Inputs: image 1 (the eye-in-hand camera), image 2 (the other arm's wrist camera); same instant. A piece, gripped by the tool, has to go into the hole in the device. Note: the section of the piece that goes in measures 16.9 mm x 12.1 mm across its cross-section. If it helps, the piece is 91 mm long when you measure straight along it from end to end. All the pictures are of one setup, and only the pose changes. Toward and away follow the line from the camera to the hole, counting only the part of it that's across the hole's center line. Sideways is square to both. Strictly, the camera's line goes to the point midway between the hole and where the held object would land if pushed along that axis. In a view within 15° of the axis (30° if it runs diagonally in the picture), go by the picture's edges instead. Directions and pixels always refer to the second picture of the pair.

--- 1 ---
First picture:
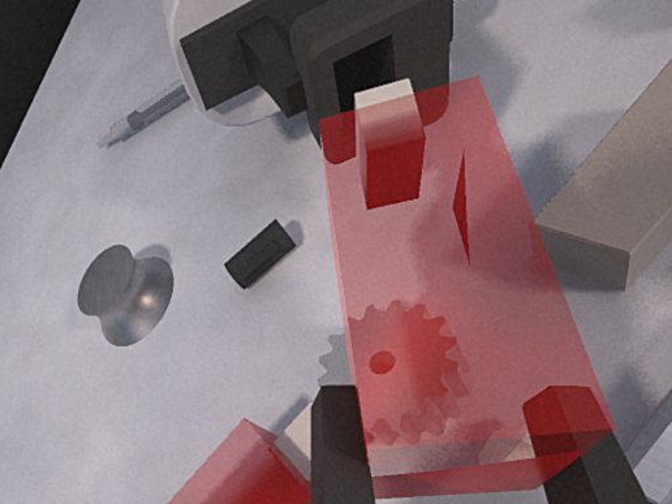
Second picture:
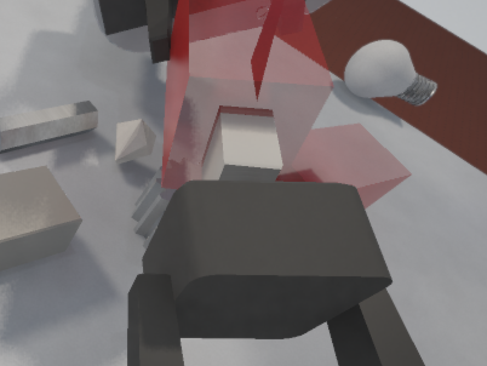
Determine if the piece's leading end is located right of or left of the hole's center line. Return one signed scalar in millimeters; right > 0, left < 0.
-2
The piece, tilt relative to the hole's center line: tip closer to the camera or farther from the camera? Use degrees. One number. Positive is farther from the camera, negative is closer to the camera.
-13
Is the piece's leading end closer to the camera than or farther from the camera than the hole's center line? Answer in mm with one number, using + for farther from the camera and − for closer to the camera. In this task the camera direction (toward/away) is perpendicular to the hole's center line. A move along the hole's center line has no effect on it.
3
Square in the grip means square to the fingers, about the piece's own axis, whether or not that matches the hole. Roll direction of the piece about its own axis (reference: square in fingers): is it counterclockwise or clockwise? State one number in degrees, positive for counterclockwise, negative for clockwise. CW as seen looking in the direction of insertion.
17
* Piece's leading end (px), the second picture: [240, 194]
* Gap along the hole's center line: 9 mm

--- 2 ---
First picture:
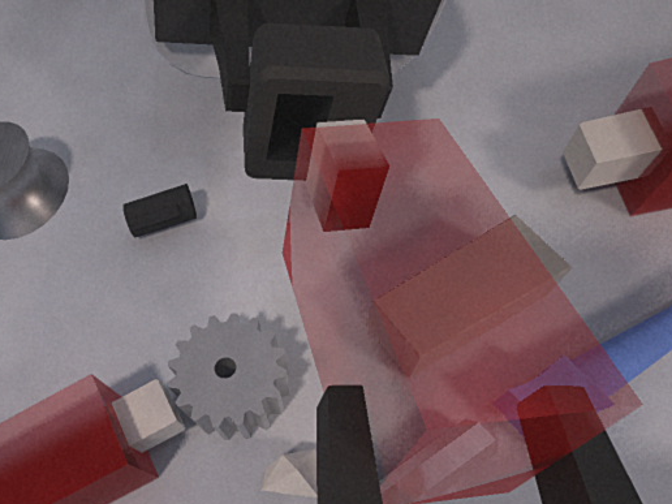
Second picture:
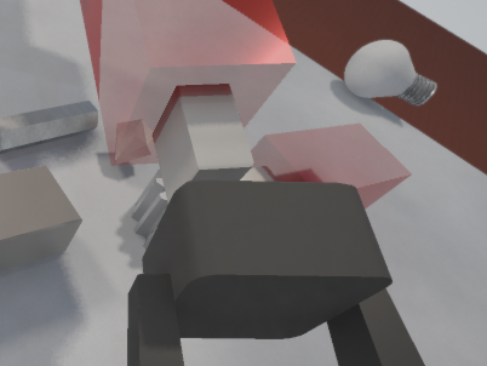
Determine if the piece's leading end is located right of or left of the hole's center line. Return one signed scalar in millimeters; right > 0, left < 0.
-8
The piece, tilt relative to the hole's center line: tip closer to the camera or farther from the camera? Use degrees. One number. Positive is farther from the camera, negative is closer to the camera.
10
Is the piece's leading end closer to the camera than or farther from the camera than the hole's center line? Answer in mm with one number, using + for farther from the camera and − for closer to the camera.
-4
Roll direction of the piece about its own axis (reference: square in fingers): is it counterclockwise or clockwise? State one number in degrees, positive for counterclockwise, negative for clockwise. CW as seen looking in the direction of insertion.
0
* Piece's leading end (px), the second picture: [208, 188]
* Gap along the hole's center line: 8 mm

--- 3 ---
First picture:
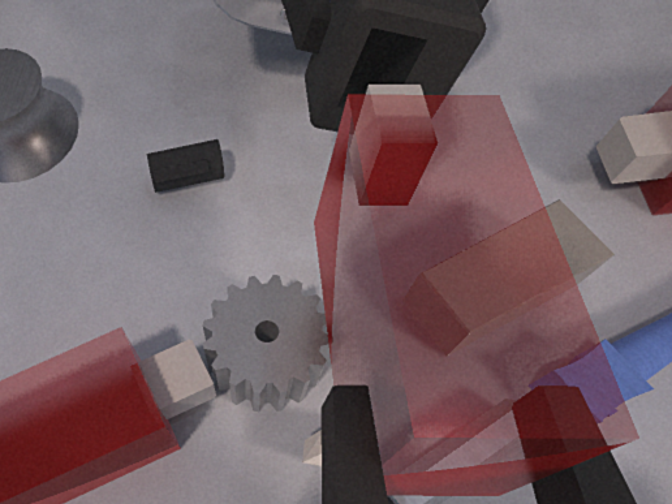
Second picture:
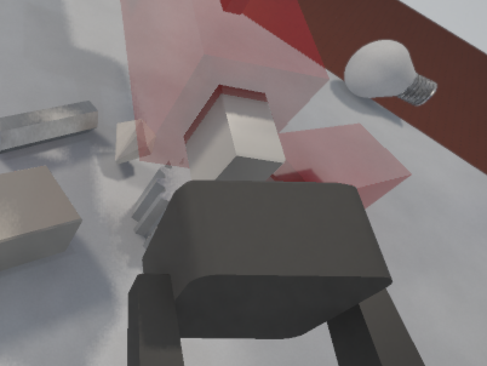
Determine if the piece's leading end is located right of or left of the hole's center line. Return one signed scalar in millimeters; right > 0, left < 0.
-2
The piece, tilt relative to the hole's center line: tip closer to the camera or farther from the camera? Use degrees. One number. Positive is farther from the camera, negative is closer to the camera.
0
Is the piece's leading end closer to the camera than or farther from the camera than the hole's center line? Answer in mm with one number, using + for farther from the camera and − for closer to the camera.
2
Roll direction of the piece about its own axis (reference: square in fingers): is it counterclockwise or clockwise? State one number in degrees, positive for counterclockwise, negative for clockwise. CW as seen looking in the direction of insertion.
0
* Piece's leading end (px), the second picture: [238, 182]
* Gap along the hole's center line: 12 mm

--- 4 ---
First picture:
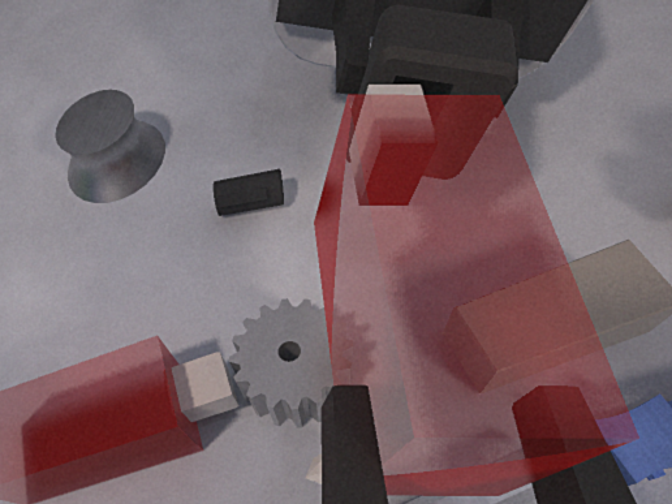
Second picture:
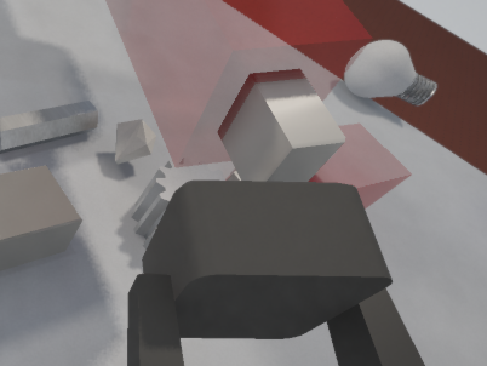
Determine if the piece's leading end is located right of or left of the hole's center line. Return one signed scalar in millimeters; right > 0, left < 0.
10
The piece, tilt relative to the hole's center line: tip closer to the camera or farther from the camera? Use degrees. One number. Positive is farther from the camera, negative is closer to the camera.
6
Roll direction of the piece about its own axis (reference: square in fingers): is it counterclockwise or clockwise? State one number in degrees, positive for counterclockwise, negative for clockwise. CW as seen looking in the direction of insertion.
0
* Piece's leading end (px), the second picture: [295, 172]
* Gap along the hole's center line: 9 mm

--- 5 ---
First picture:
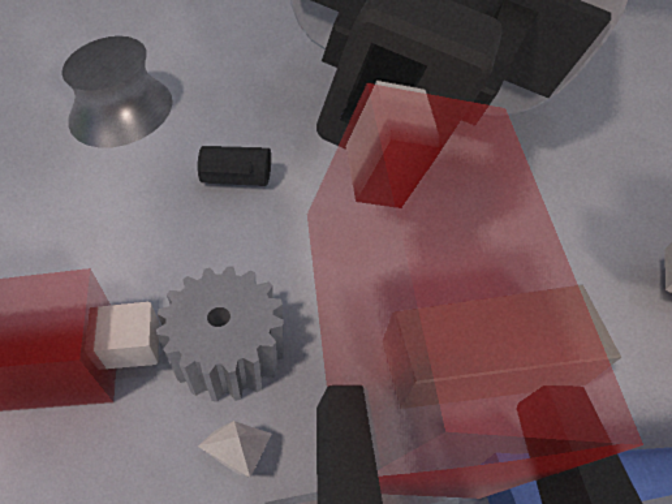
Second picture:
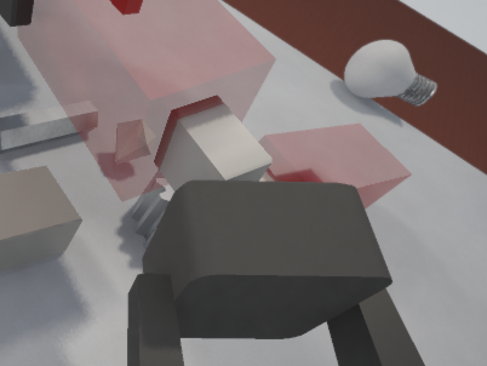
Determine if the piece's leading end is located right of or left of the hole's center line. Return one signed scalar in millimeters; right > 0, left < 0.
-3
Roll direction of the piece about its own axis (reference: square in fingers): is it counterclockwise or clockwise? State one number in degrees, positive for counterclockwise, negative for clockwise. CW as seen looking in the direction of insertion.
-9
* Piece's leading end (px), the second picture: [233, 195]
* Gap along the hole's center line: 7 mm

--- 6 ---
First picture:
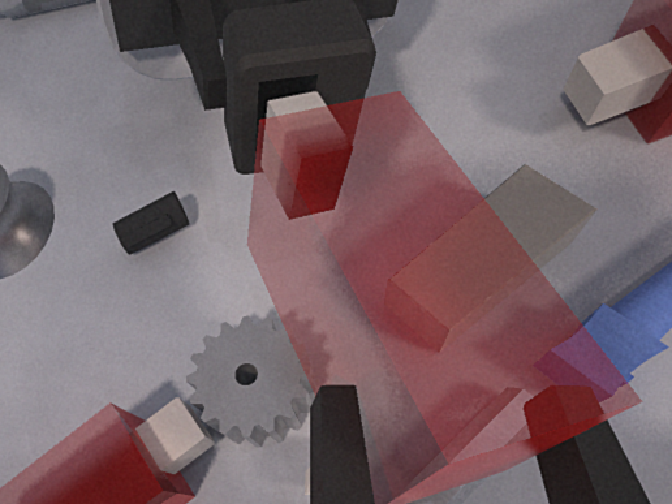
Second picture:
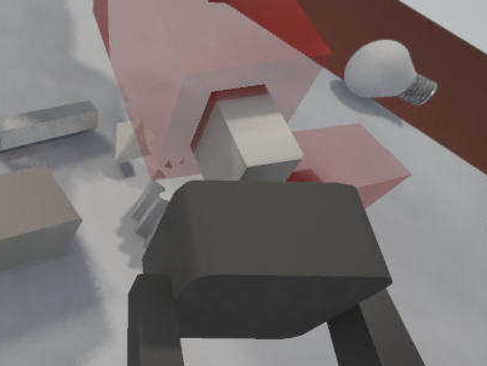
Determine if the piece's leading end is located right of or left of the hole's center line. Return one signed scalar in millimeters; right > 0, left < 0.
2
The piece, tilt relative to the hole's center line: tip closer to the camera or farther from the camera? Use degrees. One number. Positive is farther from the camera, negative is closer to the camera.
5
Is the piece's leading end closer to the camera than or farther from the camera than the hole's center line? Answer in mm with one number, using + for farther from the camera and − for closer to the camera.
-1
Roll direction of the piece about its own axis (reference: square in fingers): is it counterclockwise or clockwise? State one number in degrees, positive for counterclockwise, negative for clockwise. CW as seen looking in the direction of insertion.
0
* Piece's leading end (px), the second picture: [258, 187]
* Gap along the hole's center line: 7 mm
